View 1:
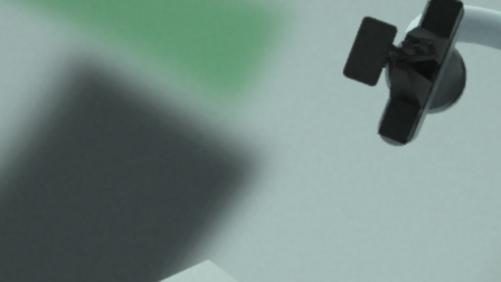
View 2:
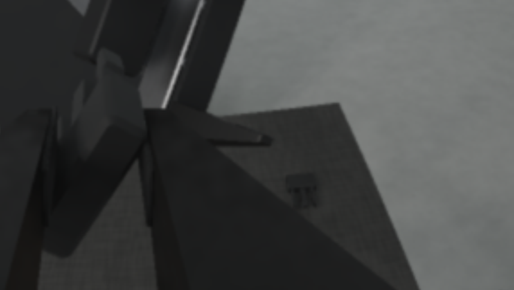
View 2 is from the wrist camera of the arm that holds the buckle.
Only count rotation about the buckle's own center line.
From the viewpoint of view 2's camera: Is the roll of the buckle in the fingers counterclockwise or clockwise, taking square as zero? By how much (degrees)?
30 degrees clockwise

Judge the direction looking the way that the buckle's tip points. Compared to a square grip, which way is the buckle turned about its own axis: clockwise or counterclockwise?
Clockwise

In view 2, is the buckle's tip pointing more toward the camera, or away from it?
Away

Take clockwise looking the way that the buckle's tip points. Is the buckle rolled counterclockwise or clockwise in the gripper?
Clockwise
